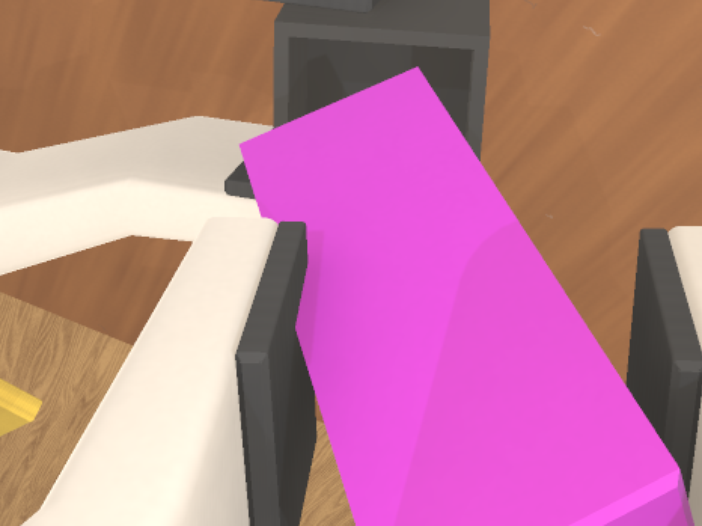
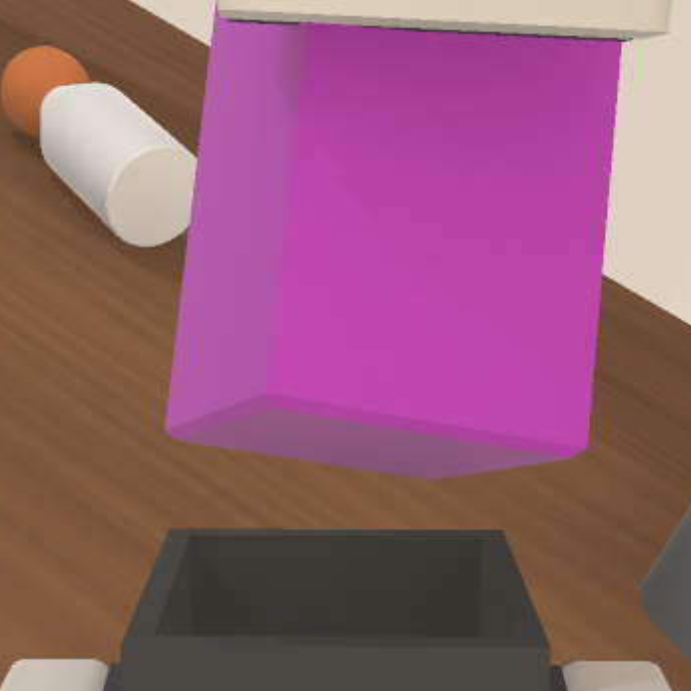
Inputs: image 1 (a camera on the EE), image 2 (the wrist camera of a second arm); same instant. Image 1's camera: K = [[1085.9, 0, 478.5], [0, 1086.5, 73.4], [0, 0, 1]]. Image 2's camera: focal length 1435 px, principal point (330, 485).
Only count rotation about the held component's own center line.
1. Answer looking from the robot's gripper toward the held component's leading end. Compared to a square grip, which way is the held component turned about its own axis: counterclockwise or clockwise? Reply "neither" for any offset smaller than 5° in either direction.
counterclockwise

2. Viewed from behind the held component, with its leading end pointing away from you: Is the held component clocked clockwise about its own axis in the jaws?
no
